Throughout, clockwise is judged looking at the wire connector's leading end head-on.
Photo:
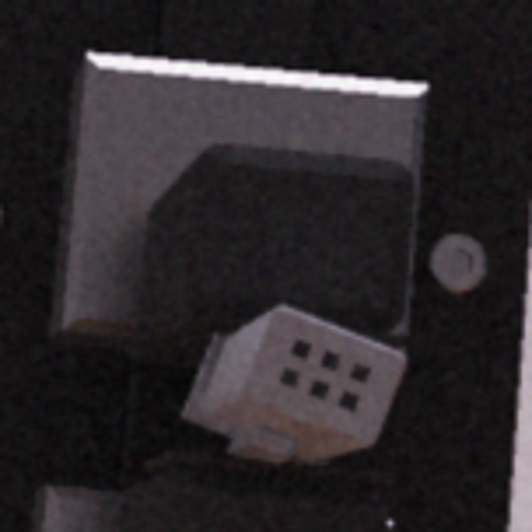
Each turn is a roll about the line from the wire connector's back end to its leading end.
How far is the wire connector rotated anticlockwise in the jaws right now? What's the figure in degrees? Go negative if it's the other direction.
-17
